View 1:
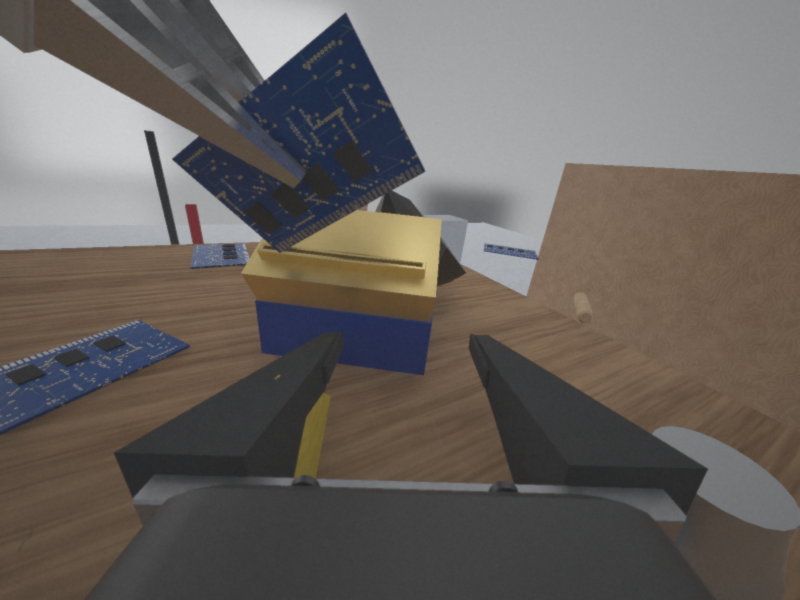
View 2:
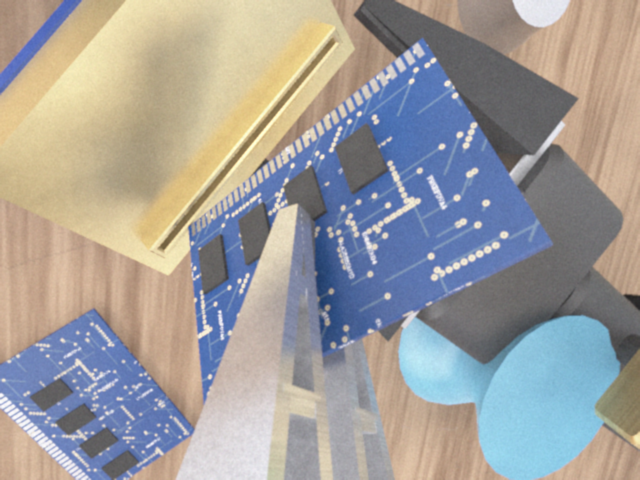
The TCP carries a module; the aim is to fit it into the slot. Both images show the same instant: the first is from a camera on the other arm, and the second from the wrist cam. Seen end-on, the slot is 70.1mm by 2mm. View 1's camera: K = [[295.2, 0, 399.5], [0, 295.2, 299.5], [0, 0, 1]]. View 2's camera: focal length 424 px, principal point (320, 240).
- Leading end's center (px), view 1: (345, 215)
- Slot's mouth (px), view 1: (341, 255)
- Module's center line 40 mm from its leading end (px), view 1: (264, 116)
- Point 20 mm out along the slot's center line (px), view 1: (334, 217)
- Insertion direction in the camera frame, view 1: [-0.03, 0.59, 0.81]
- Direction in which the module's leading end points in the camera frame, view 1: [0.49, 0.55, 0.68]
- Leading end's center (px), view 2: (288, 148)
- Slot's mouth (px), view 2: (250, 143)
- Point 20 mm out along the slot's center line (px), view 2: (297, 173)
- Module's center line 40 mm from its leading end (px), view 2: (333, 311)
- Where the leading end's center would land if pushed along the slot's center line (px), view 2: (246, 123)
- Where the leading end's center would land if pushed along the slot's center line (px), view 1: (350, 248)

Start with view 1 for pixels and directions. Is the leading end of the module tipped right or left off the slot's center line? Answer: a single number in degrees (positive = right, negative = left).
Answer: 29

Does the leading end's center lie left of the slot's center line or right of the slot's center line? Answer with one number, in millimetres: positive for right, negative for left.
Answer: 4.3

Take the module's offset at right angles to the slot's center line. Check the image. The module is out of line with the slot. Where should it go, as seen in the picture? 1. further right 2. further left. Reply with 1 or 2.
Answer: 2

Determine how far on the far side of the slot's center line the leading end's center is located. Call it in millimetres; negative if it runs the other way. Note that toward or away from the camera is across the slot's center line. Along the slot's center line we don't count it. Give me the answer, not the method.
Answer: 3.5

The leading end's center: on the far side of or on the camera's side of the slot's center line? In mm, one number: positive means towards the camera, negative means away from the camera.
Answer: -3.5

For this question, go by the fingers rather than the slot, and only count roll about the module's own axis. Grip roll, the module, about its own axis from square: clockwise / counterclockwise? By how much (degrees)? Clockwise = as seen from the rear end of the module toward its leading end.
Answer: Counterclockwise, 10°

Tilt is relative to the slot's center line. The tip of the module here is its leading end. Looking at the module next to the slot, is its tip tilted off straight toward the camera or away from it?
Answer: Its tip is tilted off toward the camera.

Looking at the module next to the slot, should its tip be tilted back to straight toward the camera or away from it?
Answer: Its tip should be tilted back away from the camera.

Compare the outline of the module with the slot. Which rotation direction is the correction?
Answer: Clockwise

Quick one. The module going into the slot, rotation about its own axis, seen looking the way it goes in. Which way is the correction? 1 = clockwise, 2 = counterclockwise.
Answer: 1

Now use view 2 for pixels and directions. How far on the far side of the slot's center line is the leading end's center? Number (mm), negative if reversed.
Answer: -4.1

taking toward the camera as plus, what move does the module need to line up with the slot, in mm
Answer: -4.1 mm
